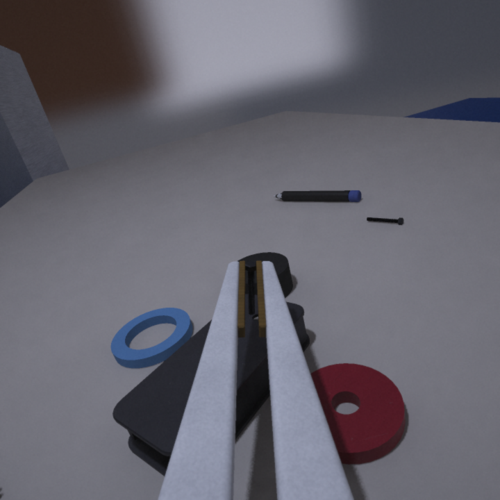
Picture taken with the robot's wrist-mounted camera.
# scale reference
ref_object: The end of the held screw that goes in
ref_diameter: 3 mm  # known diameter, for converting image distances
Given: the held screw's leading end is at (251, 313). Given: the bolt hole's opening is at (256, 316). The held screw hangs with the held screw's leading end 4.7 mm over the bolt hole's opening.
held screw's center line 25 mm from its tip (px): (250, 266)
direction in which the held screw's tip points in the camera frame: [0.02, 0.87, 0.49]
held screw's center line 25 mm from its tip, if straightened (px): (239, 265)
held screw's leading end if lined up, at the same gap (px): (254, 308)
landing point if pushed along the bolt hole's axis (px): (253, 321)

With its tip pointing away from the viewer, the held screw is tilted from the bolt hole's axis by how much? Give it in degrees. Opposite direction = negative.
6

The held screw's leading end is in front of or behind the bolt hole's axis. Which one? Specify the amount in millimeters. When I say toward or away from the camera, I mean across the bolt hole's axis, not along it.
in front, 3.0 mm

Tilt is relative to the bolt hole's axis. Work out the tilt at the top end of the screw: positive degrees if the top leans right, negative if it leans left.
+11°

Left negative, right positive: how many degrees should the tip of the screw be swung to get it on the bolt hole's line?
11°
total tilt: 12 degrees
